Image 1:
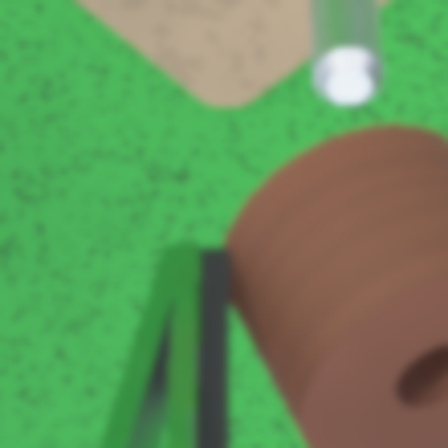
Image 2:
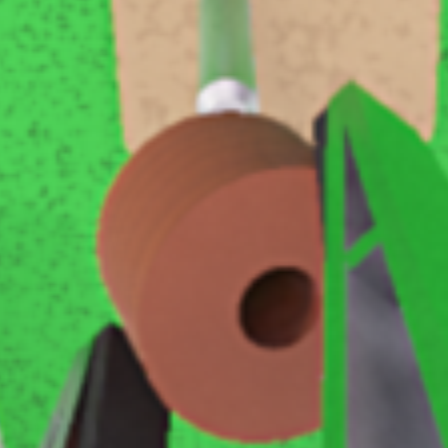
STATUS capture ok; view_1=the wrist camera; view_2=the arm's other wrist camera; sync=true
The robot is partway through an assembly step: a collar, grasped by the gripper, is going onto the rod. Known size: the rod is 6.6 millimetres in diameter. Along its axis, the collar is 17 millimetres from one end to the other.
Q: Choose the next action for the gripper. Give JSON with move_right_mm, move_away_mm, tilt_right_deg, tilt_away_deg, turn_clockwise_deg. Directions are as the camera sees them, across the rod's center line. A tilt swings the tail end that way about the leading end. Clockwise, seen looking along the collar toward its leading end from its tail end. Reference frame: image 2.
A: {"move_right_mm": 1.2, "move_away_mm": -0.4, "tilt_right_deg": -16, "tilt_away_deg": 15, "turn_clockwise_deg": 0}
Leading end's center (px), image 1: x=346, y=228
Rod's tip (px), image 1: x=349, y=86
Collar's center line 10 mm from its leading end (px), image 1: x=396, y=310
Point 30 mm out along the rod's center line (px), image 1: x=364, y=320
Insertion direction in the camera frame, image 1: [-0.01, -0.70, 0.72]
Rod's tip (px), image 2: x=228, y=114
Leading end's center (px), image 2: x=219, y=230
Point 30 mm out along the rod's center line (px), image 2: x=234, y=299
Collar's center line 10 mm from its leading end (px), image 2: x=251, y=272
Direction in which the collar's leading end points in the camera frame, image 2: [-0.30, -0.18, 0.94]
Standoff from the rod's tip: 1.99 cm
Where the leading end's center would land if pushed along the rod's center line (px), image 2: x=217, y=117
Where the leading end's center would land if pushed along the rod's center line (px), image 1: x=337, y=80

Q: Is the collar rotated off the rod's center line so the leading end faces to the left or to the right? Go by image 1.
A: Left

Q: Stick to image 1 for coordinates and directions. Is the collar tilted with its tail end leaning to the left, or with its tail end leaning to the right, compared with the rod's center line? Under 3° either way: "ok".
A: Right
